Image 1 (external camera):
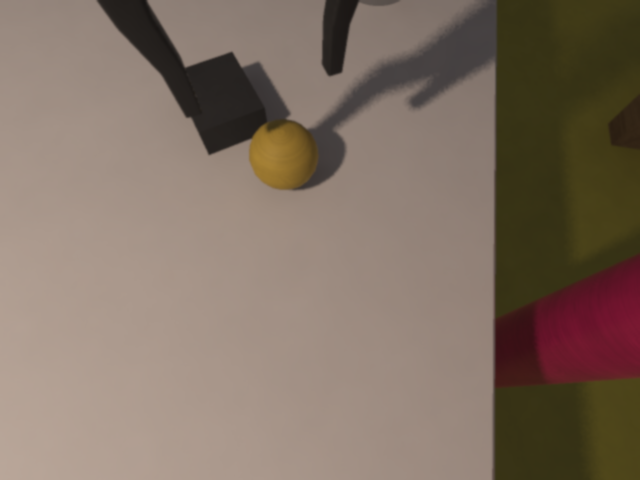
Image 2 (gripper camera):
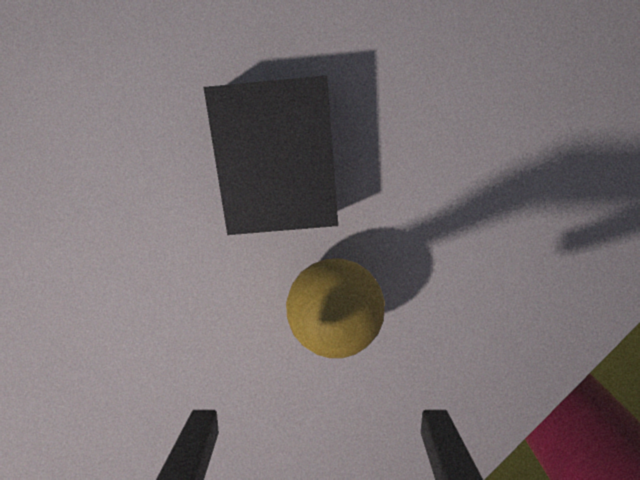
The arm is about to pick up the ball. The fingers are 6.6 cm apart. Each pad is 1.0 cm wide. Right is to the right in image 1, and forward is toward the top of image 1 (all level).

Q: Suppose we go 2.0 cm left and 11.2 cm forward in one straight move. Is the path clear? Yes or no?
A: Yes
